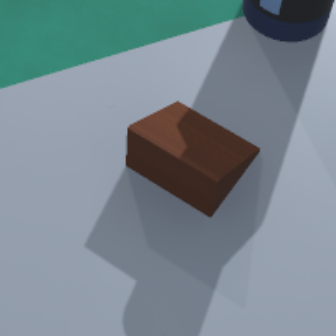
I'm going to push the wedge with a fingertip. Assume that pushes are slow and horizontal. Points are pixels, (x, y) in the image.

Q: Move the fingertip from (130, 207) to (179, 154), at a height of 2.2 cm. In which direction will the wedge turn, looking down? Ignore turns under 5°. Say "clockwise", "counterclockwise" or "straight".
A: straight
